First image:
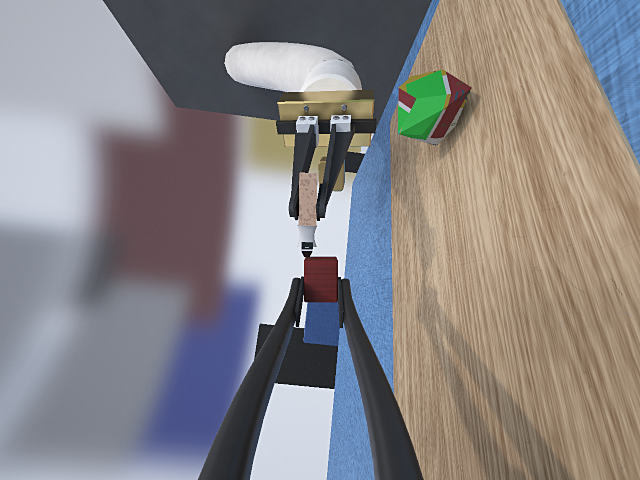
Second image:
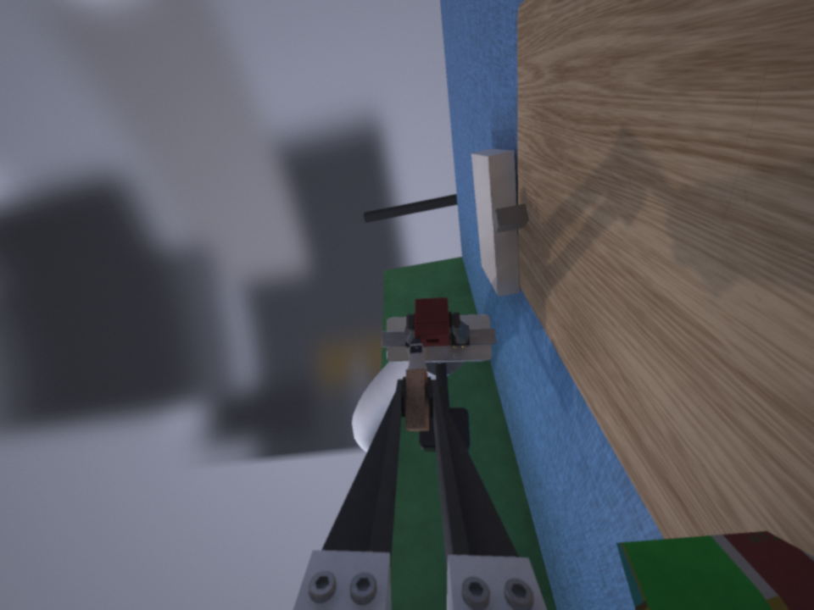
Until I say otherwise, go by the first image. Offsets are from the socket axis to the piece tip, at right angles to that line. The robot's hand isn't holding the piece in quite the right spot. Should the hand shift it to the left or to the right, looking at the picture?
It should shift it to the right.

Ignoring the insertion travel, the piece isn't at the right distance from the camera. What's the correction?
Bring it closer to the camera.

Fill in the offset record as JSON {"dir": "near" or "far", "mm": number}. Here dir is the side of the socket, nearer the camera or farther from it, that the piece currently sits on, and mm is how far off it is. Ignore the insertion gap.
{"dir": "far", "mm": 4.3}

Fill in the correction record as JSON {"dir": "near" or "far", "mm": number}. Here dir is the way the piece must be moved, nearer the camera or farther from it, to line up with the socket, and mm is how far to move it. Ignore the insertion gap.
{"dir": "near", "mm": 4.3}
